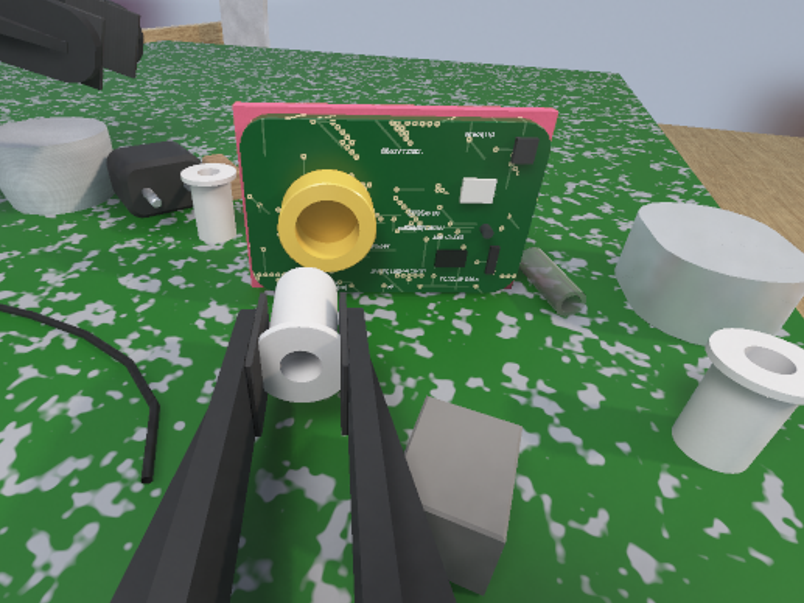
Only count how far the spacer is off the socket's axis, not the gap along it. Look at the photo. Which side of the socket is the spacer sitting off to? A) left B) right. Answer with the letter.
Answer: A
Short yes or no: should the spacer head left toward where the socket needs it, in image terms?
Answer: No
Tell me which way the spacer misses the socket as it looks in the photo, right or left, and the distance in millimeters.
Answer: Left, 5.0 millimeters
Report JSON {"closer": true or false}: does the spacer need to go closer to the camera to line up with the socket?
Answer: {"closer": true}
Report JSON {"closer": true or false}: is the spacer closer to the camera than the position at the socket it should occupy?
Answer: {"closer": false}
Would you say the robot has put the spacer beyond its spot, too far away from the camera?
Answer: Yes
